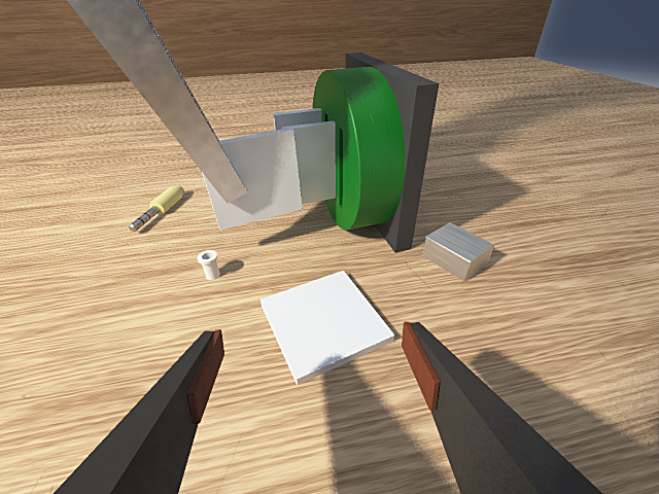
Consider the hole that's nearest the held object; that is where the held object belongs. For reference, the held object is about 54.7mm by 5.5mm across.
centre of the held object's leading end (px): (297, 171)
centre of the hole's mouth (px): (341, 171)
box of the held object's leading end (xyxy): [291, 127, 302, 209]
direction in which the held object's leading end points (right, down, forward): [0.92, -0.27, 0.28]
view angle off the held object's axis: 76°
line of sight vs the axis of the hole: 73°
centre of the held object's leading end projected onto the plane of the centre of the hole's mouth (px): (339, 164)
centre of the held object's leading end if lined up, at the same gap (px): (298, 177)
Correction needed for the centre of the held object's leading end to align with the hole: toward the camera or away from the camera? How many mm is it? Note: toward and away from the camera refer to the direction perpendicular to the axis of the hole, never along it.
Hard to tell from this view: probably between 2.0 mm toward and 8.0 mm away. A closer look or another angle would help.
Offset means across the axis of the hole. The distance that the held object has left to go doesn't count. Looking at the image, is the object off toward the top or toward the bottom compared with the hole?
It's off toward the top of the image.
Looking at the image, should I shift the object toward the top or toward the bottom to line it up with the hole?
Shift it toward the bottom of the image.
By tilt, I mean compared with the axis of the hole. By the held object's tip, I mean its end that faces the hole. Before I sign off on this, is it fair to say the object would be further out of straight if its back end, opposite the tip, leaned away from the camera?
No
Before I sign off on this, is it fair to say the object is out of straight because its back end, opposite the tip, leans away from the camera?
No
